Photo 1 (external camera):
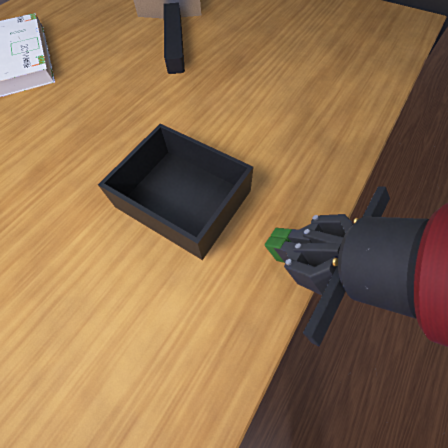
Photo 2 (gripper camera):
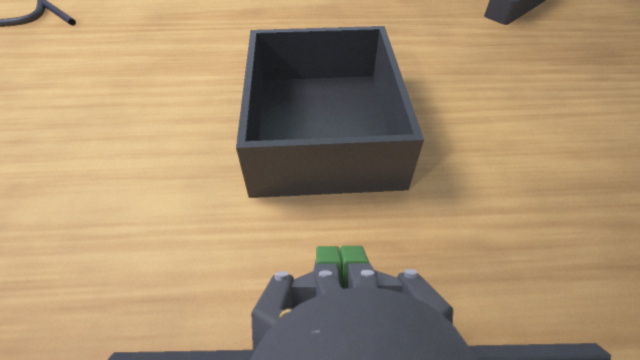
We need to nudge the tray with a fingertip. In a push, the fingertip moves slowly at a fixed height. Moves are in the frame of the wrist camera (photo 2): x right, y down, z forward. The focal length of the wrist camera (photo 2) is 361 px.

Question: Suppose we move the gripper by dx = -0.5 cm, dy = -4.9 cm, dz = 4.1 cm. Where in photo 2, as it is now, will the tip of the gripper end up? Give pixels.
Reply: (327, 164)

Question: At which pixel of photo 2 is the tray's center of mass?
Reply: (323, 110)

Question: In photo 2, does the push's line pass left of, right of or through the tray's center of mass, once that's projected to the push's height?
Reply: Through it

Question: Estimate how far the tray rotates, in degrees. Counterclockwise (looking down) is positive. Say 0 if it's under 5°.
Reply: 0

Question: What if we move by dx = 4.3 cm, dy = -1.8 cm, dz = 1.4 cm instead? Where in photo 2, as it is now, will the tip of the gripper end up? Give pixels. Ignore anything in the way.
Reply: (425, 225)

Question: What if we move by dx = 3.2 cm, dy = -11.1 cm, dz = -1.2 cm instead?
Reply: (419, 8)

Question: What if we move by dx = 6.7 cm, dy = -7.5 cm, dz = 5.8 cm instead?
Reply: (445, 123)

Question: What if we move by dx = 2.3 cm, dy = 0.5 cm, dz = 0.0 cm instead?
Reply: (391, 282)
